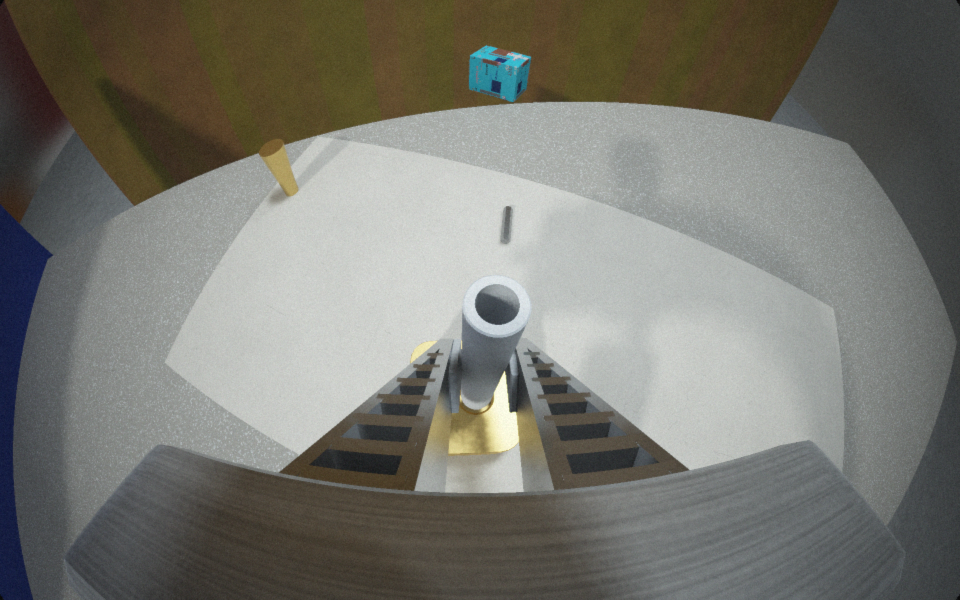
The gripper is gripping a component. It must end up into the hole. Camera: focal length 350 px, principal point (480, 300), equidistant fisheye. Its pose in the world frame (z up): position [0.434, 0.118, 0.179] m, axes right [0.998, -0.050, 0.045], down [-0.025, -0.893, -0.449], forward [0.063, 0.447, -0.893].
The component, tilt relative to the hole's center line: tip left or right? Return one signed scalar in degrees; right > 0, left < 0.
-1
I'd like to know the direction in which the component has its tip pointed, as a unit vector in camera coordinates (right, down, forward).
[-0.05, 0.44, 0.89]
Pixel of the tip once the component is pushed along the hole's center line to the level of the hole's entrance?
(475, 397)
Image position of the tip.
(476, 394)
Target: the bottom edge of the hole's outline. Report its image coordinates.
(475, 412)
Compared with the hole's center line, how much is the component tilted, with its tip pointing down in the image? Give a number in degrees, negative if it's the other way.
0
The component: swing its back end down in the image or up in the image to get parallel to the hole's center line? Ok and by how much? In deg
0°
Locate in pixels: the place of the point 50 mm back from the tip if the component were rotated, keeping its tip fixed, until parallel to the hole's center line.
(482, 362)
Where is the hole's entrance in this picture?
(475, 396)
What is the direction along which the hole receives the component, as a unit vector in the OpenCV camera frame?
[-0.04, 0.45, 0.89]
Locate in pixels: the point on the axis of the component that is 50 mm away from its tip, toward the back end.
(483, 363)
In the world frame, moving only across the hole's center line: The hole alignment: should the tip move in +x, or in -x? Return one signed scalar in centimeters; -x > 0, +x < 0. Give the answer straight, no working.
0.00
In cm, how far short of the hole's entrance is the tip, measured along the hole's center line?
Unclear from nearly end-on: about 0.00 to 1.70 cm. A look from the side would help.
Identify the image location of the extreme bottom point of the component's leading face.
(476, 409)
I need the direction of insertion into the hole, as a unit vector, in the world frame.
[0.00, 0.00, -1.00]
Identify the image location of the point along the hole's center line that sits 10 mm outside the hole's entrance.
(476, 391)
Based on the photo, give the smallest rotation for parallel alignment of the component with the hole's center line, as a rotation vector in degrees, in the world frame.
[0, -1, 0]
